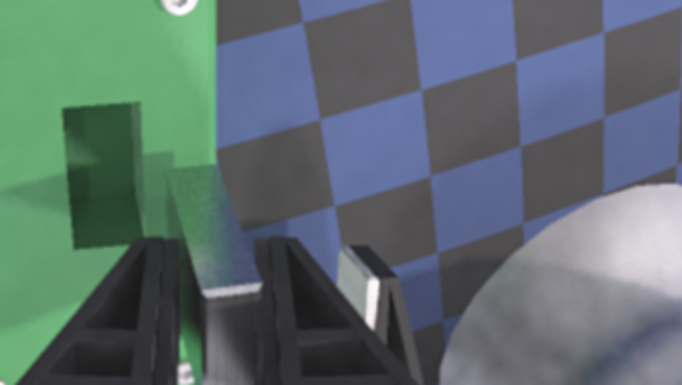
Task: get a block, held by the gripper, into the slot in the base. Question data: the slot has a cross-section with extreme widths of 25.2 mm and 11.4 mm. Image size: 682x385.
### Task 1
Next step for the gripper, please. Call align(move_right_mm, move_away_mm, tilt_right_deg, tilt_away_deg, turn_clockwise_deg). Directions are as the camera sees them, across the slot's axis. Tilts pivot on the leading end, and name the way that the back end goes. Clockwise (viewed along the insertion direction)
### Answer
align(-10.8, -7.3, -1, -1, 0)
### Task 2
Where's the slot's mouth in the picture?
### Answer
(105, 179)
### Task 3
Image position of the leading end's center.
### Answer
(190, 224)
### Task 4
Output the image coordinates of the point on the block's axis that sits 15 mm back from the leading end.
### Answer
(210, 286)
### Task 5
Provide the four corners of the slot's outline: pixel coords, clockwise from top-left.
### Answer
(61, 107), (140, 101), (146, 243), (73, 250)
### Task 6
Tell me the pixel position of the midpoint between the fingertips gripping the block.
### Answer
(216, 283)
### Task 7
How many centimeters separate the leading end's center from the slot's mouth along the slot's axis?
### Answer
0.58 cm
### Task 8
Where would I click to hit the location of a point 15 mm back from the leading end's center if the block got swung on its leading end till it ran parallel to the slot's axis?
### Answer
(209, 286)
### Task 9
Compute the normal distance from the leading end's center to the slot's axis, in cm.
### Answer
1.30
